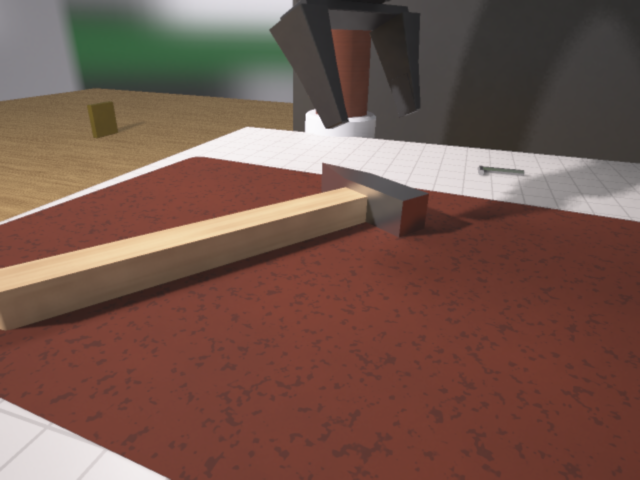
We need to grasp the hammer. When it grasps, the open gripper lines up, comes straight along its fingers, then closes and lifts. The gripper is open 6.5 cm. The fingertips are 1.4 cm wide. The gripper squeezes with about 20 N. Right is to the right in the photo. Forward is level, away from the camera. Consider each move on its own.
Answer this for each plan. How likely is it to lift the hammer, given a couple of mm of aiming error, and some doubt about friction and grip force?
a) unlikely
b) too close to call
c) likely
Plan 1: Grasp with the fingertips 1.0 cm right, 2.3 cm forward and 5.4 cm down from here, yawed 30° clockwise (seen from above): b
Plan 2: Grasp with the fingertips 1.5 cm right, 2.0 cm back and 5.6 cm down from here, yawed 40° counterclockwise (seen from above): a
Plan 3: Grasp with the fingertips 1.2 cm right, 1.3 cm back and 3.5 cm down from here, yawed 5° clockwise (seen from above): a
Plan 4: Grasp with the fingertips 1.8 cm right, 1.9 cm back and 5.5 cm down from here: c
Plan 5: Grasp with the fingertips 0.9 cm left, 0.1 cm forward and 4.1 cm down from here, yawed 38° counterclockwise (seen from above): a
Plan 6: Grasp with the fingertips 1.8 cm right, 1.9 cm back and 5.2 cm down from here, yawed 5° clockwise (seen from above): c
